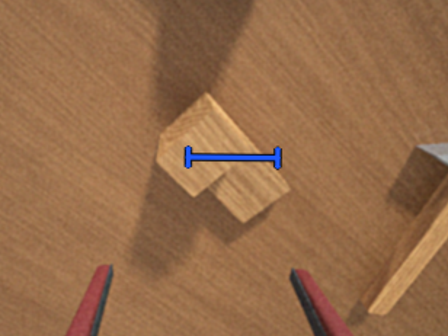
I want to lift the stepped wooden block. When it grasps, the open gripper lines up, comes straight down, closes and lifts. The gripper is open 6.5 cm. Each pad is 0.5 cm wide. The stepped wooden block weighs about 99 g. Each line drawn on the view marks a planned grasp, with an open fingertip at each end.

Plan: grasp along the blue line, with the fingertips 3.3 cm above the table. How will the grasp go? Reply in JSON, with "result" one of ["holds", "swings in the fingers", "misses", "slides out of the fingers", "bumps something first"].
{"result": "bumps something first"}
